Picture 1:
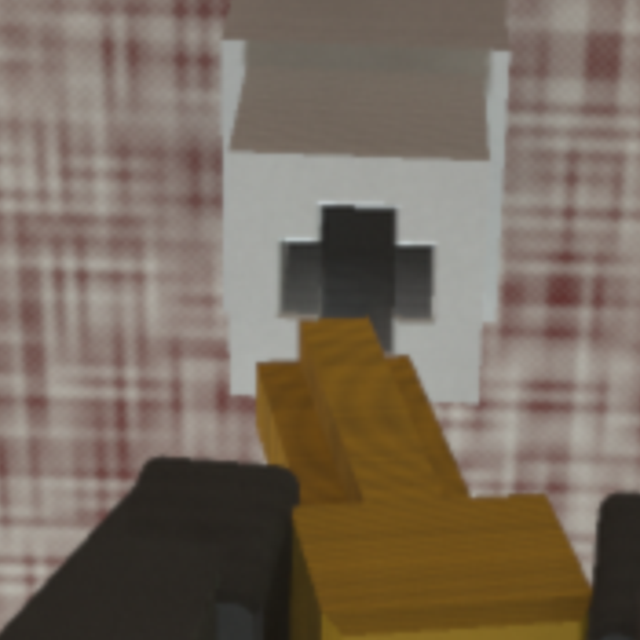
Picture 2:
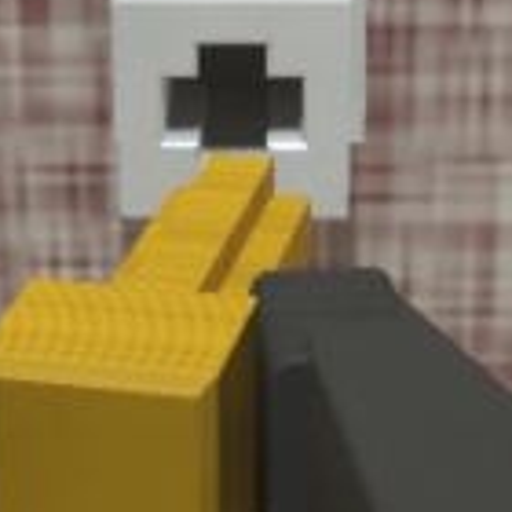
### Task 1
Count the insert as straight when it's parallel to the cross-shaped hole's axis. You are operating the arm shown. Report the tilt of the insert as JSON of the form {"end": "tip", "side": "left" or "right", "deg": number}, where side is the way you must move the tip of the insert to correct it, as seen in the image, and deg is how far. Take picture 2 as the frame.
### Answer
{"end": "tip", "side": "left", "deg": 11}

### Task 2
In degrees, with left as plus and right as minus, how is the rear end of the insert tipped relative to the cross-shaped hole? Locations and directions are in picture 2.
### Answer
+11°

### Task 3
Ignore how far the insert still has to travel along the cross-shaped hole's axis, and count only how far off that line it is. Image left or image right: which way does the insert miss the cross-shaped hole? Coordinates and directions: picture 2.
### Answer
Image right
